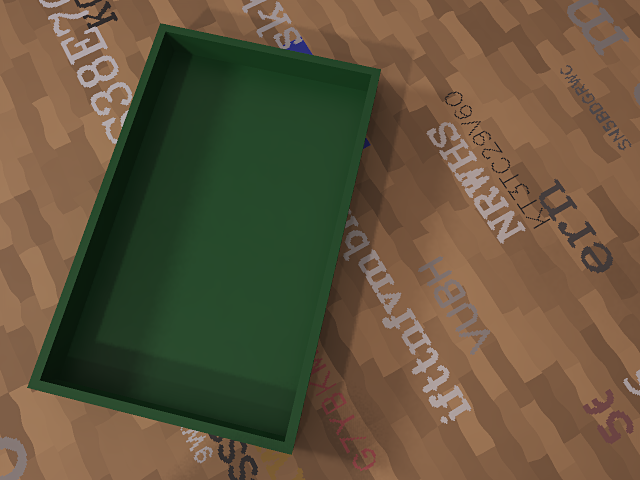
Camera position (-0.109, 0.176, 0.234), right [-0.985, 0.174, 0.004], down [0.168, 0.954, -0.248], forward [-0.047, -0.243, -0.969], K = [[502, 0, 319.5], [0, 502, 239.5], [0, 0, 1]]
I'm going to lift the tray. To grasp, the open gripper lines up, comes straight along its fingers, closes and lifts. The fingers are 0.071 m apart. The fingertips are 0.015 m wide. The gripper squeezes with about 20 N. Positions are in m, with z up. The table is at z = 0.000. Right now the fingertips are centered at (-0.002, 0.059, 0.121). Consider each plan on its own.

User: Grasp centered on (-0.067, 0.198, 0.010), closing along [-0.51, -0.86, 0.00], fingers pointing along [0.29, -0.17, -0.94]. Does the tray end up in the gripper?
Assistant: Yes

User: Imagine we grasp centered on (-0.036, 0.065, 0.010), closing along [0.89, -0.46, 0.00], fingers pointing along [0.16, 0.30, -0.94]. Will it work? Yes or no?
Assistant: Yes

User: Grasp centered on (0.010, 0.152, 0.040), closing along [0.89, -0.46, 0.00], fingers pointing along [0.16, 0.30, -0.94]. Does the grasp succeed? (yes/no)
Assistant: no

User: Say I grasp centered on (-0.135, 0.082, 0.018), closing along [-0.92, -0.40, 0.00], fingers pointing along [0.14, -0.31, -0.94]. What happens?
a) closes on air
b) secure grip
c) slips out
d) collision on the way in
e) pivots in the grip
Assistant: c

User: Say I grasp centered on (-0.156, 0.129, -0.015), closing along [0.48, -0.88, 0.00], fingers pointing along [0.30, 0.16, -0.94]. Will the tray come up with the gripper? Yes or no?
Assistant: No

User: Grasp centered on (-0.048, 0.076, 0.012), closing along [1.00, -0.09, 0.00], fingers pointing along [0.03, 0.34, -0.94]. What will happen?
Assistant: It's held firmly, and lifts cleanly.

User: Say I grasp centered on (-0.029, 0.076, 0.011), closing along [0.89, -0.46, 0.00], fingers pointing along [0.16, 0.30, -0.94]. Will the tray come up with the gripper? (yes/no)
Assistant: yes

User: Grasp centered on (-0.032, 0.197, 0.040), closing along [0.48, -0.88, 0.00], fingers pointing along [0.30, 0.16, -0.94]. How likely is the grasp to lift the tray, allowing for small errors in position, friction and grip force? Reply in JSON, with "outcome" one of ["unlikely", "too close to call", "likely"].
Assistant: {"outcome": "unlikely"}

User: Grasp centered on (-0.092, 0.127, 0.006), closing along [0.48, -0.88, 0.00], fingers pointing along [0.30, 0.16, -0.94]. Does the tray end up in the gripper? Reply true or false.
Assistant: false
